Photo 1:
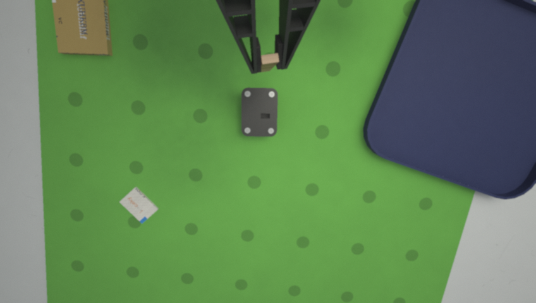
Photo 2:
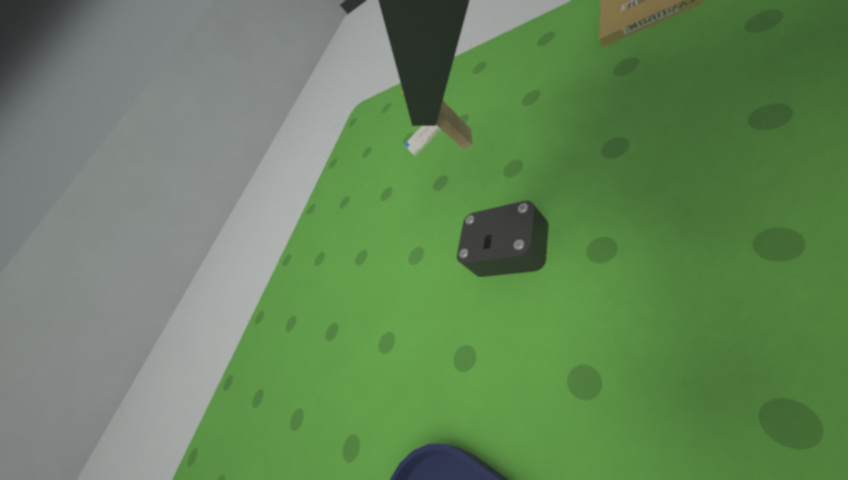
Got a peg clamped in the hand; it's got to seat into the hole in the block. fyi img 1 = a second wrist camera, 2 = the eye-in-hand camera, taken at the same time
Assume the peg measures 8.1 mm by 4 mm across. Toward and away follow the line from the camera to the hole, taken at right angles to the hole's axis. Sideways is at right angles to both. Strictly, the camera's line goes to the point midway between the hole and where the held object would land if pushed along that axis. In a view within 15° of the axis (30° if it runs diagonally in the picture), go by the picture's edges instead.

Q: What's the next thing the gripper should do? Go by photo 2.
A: Tilt the peg's rear end 5° right and 5° away from the camera, pivoting on its tip. Turn it 10° clockwise, as seen from its rear end. Shift the peg 24 mm left and 19 mm away from the camera. Then slide it straight in.
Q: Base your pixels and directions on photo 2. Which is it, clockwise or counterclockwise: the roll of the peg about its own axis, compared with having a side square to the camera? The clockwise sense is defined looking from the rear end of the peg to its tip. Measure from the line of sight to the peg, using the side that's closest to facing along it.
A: Clockwise
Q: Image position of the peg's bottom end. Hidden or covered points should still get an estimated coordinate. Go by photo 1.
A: (262, 68)
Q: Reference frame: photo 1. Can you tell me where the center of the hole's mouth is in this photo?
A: (265, 115)
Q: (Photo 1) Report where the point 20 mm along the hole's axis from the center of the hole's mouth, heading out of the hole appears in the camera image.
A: (265, 116)
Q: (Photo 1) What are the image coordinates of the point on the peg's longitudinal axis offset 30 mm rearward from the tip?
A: (269, 59)
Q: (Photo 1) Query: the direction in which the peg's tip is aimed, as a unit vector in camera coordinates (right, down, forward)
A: [-0.13, -0.19, 0.97]
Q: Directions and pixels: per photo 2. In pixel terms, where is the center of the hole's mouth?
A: (487, 241)
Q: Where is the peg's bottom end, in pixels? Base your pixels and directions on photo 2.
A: (467, 139)
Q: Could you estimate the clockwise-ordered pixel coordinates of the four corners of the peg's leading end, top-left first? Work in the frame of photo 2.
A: (462, 133), (471, 128), (472, 145), (463, 150)
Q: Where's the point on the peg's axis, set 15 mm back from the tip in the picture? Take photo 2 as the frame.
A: (442, 114)
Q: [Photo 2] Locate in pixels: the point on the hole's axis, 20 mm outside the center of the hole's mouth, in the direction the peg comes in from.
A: (466, 222)
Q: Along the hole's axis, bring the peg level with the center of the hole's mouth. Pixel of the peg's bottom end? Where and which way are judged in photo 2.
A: (544, 229)
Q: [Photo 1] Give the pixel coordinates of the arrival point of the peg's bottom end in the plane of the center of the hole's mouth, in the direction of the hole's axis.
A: (264, 80)
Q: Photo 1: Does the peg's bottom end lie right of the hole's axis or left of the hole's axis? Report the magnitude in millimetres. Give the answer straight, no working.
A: Left, 1 mm
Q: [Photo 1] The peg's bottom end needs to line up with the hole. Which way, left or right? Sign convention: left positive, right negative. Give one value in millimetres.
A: -1
